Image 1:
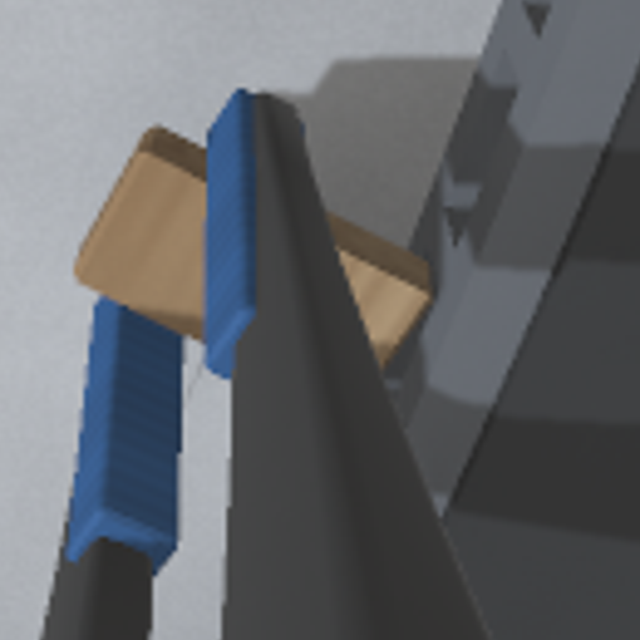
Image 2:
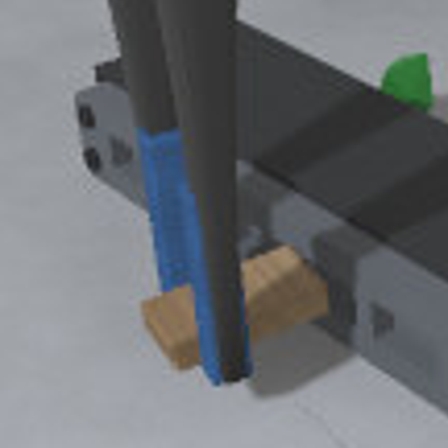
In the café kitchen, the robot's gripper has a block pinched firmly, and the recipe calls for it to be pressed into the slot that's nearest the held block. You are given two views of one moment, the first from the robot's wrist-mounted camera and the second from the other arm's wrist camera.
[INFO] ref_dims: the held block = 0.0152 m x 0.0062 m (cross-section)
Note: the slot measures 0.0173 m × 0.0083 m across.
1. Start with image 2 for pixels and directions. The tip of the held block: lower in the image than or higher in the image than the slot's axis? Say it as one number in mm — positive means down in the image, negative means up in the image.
-3.2
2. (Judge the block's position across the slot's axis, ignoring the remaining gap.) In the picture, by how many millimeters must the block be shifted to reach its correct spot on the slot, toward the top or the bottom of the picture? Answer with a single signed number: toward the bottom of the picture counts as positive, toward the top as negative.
+3.2 mm
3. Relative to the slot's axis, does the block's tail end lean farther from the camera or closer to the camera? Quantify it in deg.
13° farther
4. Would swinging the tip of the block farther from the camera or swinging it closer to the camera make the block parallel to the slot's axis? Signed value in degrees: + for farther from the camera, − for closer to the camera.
13
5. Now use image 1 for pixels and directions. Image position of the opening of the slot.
(404, 340)
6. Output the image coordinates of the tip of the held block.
(394, 341)
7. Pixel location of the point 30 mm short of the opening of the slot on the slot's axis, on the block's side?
(100, 273)
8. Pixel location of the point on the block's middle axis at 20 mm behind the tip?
(206, 248)
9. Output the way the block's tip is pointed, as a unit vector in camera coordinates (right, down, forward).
[0.89, 0.45, 0.12]
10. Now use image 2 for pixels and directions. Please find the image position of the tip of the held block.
(312, 276)
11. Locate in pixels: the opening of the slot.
(326, 289)
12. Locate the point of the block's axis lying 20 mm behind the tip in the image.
(210, 317)
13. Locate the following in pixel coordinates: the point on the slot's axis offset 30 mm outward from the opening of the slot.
(187, 353)
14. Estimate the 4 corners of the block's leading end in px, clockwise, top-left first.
(293, 248), (327, 284), (330, 304), (297, 269)
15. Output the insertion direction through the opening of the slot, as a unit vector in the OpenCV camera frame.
[0.76, -0.39, 0.53]
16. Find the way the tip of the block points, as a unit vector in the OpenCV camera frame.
[0.87, -0.37, 0.32]
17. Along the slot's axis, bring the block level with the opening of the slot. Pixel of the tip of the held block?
(320, 272)
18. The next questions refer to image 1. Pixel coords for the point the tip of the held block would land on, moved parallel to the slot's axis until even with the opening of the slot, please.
(412, 345)
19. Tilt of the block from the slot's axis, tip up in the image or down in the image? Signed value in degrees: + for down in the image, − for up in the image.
13
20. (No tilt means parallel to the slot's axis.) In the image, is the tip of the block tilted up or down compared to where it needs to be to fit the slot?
down
